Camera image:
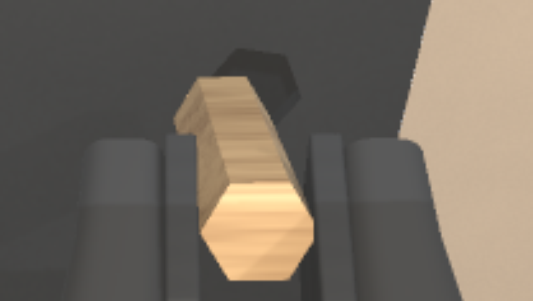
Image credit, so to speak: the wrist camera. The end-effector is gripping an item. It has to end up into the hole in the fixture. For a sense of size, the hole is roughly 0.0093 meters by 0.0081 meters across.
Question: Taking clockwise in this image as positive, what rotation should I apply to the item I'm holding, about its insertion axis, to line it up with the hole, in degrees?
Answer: +9.5°
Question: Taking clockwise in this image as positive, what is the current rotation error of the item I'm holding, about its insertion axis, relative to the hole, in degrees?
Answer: -9.5°
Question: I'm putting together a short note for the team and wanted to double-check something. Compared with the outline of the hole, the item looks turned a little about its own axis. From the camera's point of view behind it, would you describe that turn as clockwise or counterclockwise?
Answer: Counterclockwise
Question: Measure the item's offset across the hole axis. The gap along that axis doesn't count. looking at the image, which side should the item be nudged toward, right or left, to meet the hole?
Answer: right
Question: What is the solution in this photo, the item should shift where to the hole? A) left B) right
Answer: B
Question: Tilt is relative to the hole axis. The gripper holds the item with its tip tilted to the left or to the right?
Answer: The tip is tilted to the left.
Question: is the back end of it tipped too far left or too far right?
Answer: right
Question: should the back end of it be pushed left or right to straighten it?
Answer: left
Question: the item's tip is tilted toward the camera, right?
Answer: no
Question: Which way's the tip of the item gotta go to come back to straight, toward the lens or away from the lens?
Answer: Toward
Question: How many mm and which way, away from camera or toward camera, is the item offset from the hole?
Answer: 1.0 mm toward the camera.
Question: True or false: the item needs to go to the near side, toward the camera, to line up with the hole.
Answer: False
